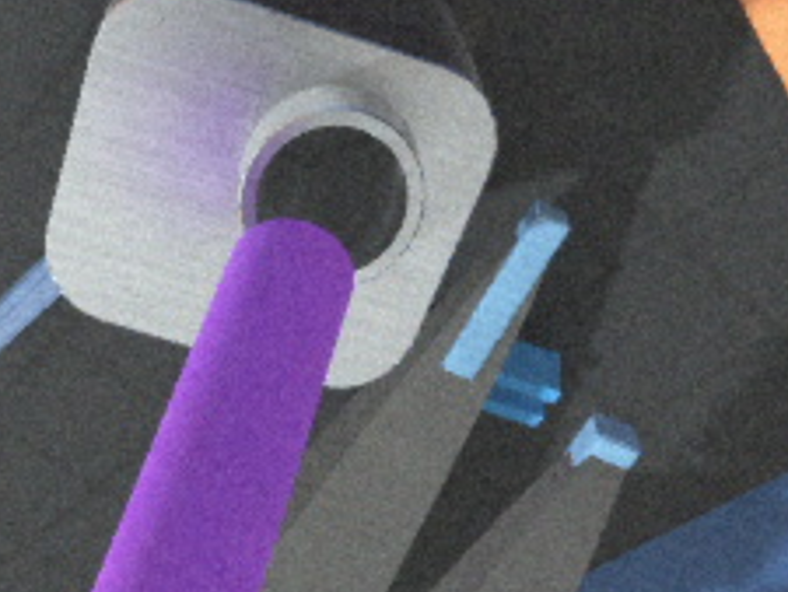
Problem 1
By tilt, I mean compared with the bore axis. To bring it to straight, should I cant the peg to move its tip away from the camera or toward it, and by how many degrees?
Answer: Tip away from the camera, 12°
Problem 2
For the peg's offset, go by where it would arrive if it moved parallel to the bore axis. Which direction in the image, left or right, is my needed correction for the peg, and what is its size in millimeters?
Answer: Right, 5.8 mm
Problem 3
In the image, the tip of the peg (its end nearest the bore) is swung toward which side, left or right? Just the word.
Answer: right
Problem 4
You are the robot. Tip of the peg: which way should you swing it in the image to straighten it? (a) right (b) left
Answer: b
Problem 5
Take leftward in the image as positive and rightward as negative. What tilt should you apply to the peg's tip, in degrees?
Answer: 13°
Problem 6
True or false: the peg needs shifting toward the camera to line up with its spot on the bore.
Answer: True
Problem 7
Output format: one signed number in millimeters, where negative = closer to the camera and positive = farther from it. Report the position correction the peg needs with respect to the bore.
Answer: -4.4
